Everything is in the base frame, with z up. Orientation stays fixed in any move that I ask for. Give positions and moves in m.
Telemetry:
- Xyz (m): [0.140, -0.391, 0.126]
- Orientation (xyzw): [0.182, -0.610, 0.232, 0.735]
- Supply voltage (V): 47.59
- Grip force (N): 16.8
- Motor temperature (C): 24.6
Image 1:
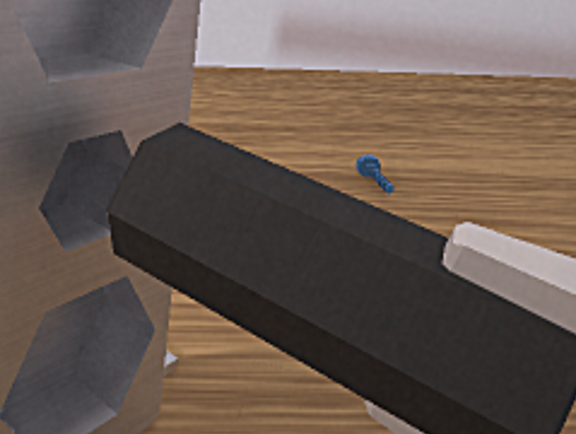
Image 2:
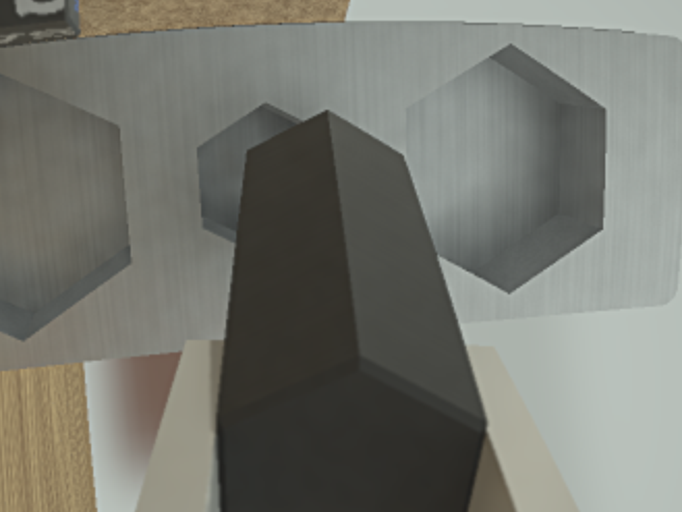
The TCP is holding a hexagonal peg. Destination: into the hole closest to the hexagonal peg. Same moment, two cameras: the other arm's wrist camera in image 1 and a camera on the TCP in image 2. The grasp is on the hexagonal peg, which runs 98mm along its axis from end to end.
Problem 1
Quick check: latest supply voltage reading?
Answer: 47.59 V
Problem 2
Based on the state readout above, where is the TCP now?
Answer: [0.140, -0.391, 0.126]
